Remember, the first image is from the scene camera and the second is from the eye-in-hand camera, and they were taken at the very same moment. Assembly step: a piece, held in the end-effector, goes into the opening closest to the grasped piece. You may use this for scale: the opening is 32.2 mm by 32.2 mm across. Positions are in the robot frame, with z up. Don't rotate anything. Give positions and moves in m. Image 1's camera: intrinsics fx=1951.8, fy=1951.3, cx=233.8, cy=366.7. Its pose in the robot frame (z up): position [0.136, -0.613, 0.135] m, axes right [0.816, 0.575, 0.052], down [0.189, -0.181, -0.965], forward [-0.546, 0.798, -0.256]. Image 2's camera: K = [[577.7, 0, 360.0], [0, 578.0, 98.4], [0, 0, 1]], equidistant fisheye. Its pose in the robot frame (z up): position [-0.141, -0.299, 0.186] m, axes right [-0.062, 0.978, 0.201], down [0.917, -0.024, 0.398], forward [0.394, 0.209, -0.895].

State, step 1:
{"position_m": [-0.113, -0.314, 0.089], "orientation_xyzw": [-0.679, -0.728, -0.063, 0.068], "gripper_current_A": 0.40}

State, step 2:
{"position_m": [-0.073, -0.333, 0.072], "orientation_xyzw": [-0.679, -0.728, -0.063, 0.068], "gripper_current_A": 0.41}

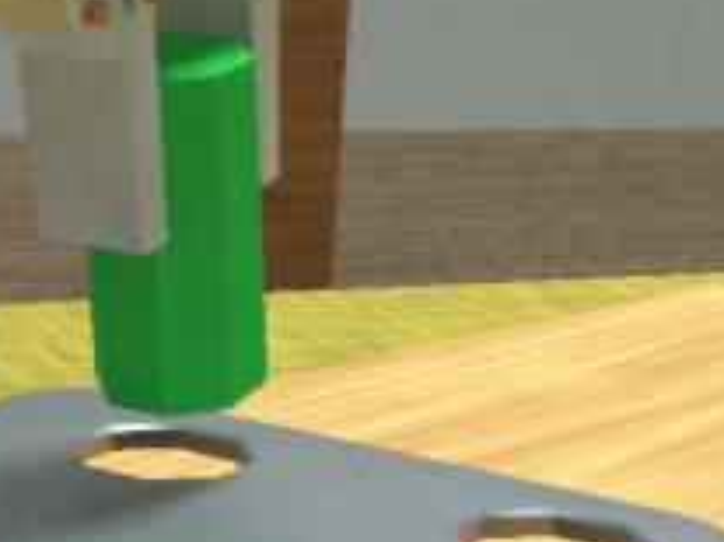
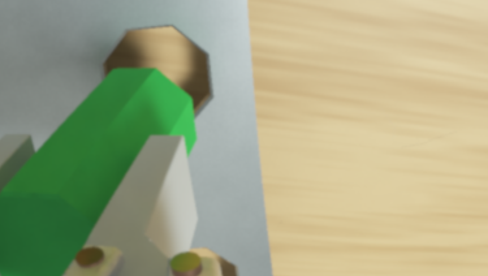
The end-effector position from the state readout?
[-0.073, -0.333, 0.072]

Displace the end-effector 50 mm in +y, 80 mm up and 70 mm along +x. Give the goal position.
[-0.003, -0.283, 0.152]

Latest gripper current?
0.41 A
